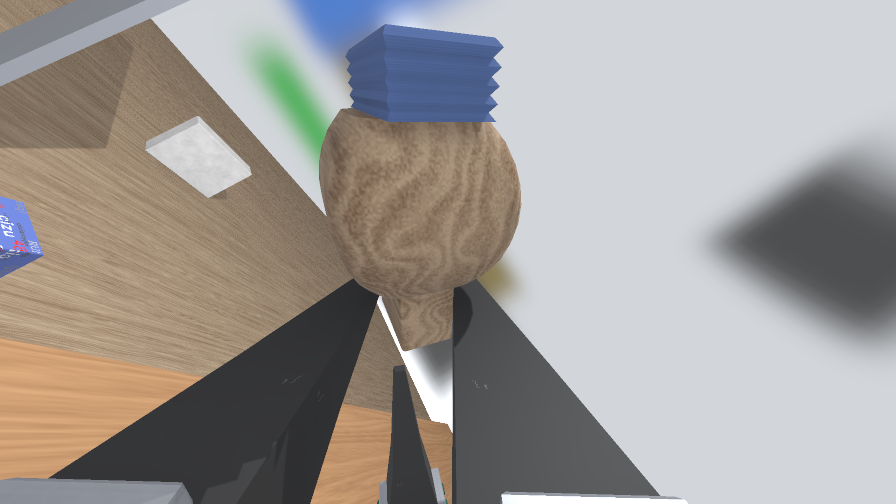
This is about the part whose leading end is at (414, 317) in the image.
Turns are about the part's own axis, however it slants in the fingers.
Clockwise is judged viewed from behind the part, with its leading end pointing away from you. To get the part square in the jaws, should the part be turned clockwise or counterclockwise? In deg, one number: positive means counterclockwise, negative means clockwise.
-25
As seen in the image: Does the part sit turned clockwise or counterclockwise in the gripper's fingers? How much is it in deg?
Counterclockwise, 25 degrees
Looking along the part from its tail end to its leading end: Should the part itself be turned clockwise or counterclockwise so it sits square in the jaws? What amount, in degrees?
Clockwise, 25 degrees
